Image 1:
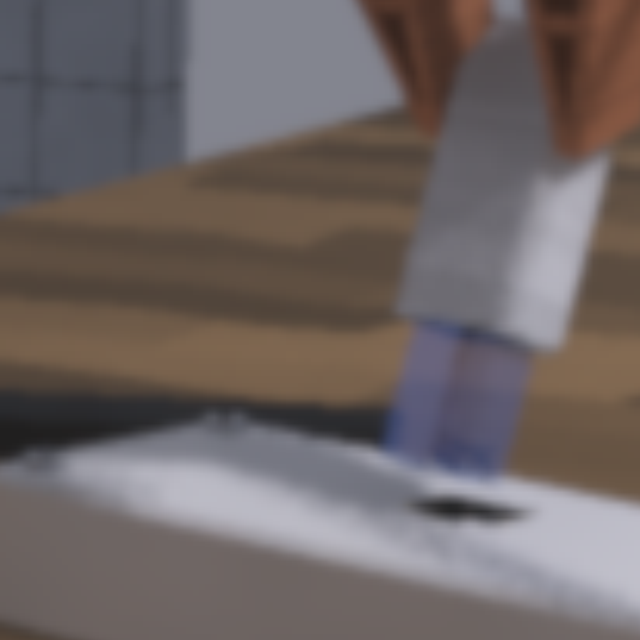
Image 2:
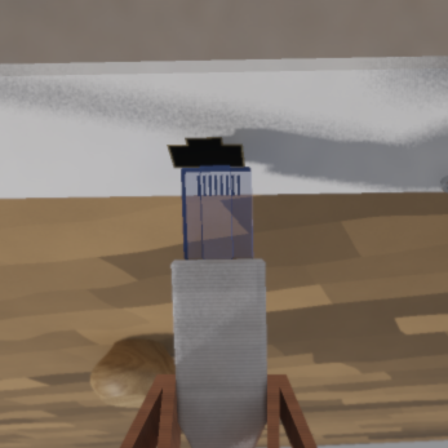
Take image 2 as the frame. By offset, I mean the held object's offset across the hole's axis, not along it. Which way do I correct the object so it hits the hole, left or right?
left
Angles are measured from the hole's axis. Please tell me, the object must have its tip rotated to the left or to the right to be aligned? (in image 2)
To the right.
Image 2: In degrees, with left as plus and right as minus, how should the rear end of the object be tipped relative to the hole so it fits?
+2°
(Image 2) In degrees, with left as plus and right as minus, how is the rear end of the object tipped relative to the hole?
-2°
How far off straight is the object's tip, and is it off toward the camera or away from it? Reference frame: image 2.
21°, toward the camera
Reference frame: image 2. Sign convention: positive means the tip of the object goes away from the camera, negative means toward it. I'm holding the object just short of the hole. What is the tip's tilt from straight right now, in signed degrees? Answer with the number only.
-21
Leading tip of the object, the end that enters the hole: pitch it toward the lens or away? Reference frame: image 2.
Away
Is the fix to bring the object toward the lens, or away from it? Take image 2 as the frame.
Away from the lens, 3.1 mm.
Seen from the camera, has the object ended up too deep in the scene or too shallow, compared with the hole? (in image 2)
Too shallow
